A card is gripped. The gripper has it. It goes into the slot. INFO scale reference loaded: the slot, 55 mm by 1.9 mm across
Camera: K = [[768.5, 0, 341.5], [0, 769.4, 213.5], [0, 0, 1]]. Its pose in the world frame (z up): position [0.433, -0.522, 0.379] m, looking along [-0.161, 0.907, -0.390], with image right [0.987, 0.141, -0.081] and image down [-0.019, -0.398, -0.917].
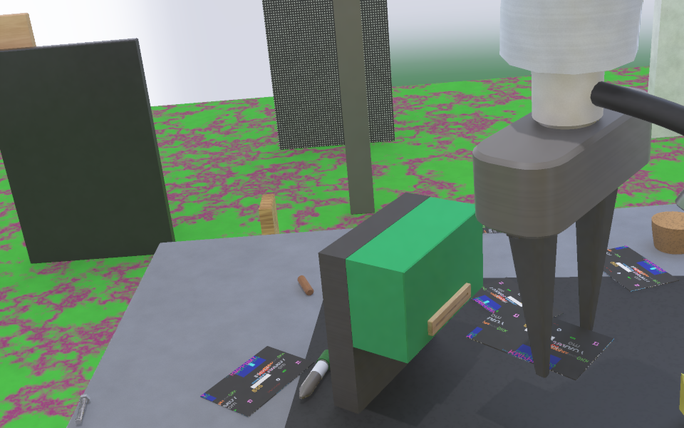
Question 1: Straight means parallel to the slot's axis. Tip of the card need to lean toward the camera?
Yes

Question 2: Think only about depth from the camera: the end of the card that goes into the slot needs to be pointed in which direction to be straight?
Toward the camera

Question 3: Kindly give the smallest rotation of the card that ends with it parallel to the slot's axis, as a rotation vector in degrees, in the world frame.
[0, 0, 9]

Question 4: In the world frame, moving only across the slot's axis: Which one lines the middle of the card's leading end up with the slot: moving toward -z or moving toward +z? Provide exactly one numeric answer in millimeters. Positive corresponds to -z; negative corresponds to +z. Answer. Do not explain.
1.8

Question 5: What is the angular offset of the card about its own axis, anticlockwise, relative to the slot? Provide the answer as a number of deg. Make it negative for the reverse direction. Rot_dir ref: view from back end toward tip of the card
3.6

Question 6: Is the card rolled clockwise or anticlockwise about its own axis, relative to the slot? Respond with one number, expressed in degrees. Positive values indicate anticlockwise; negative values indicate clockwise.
3.6

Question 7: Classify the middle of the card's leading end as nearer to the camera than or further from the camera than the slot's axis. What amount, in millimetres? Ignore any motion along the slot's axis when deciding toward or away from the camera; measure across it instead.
4.6 mm nearer

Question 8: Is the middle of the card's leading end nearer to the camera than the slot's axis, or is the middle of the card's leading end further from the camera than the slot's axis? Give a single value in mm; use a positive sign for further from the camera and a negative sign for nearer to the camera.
-4.6

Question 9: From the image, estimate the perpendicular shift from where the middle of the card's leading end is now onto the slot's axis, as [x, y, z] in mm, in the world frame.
[1.9, 3.9, -1.8]

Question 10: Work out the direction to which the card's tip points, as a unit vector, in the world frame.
[-0.81, 0.58, 0.01]

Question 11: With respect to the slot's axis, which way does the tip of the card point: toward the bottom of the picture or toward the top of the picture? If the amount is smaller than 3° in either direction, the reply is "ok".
up

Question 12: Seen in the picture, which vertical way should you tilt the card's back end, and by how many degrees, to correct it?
Up, 5.5°

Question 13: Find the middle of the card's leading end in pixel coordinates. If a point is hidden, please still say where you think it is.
(486,318)

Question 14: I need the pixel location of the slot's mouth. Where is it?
(452,309)

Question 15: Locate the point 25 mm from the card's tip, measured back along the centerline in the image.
(516,329)

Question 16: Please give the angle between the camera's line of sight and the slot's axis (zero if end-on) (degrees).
66.5

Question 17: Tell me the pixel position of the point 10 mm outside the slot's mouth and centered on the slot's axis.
(464,312)

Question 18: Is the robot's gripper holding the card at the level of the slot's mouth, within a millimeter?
no

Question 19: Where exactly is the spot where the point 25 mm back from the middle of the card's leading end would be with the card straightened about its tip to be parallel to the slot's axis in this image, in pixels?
(518,326)

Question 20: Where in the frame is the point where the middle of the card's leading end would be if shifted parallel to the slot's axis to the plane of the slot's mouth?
(449,309)
